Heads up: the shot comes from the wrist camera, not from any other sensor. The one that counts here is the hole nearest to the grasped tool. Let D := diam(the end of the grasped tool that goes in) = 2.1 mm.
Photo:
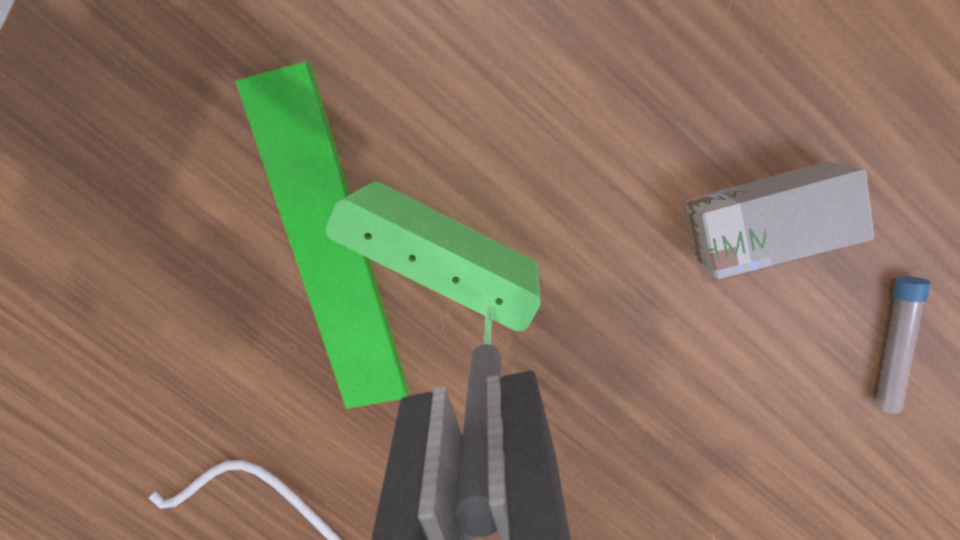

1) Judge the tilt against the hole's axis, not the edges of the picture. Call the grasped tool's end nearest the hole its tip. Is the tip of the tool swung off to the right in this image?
No.
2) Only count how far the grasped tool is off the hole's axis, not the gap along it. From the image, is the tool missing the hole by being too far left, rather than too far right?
Yes
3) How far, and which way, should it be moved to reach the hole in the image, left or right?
3.2 mm right
